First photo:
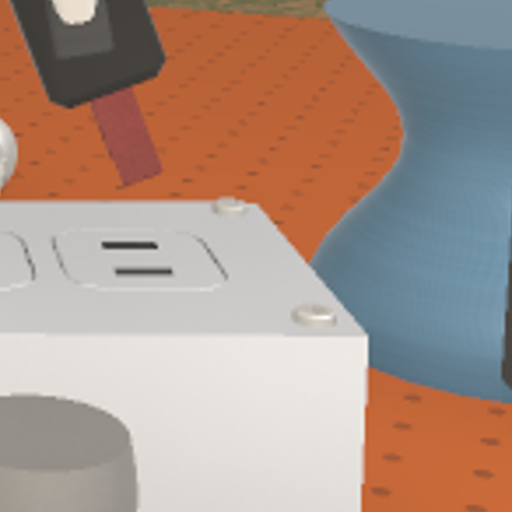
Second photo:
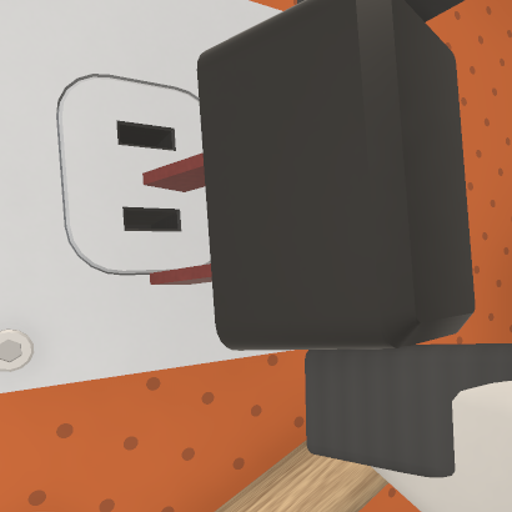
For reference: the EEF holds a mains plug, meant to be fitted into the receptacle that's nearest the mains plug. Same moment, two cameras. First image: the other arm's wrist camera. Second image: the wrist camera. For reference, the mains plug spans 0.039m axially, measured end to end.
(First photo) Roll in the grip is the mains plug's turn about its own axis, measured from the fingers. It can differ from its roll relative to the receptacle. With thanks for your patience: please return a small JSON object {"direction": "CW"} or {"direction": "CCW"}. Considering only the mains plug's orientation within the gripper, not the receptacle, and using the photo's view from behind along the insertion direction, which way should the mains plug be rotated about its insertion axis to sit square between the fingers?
{"direction": "CW"}

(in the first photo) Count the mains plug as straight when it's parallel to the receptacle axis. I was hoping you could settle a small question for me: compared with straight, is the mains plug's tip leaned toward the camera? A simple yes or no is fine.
No

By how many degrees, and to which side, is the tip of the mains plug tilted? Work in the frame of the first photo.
21° to the right

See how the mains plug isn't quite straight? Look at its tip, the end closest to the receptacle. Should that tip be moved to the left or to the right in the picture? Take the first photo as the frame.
Left

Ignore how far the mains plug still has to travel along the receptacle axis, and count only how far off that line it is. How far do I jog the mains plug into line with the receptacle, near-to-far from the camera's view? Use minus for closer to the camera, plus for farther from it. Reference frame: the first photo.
-9.7 mm

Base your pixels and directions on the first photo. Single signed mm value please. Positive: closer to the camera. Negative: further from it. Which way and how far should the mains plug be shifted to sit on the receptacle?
9.7
